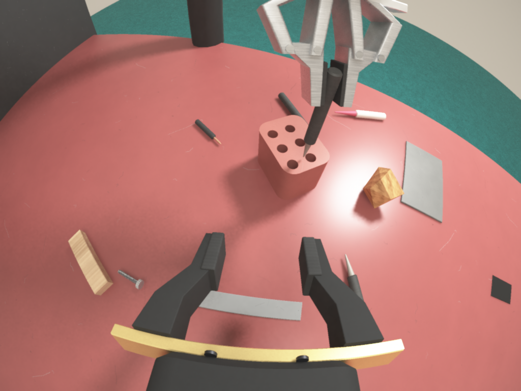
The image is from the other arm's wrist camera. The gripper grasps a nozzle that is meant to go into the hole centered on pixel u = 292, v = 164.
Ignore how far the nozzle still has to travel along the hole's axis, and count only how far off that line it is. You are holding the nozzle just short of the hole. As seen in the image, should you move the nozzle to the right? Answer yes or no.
No

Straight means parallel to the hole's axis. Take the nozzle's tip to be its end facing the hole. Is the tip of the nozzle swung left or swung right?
It's swung left.

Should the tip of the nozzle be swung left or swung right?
It should be swung right.

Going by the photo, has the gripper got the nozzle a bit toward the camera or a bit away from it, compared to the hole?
A bit away from the camera, 8.7 mm.

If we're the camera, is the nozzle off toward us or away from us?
away from us
